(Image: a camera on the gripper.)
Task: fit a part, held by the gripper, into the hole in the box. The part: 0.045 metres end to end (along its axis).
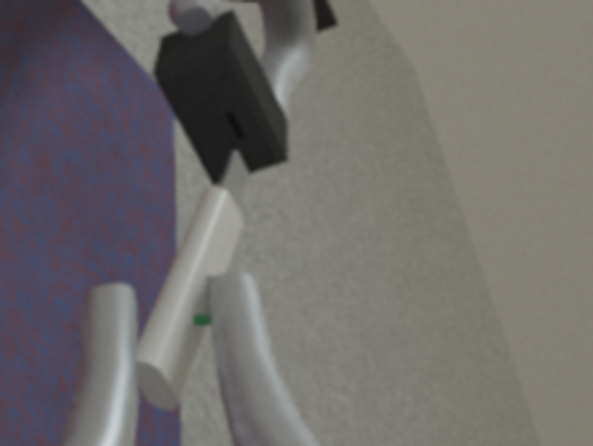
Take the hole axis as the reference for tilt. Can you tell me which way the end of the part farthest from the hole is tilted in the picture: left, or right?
Left
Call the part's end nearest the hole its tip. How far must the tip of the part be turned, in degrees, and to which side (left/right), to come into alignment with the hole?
13 degrees, left
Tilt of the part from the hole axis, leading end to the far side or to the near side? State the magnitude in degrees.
8° to the near side
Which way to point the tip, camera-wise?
Away from the camera.
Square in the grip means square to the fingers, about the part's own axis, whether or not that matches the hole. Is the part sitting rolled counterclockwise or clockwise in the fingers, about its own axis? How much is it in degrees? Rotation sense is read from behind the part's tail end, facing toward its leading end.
21° counterclockwise
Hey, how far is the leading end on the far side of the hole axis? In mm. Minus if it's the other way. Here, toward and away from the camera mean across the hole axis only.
2.3
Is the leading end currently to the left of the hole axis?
No
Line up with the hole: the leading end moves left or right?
Left
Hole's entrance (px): (235, 126)
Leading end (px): (240, 162)
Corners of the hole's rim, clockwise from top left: (225, 113), (231, 111), (245, 138), (239, 141)
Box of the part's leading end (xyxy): [231, 149, 249, 176]
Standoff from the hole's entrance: 7.9 mm
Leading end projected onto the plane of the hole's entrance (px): (242, 137)
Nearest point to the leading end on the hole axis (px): (233, 151)
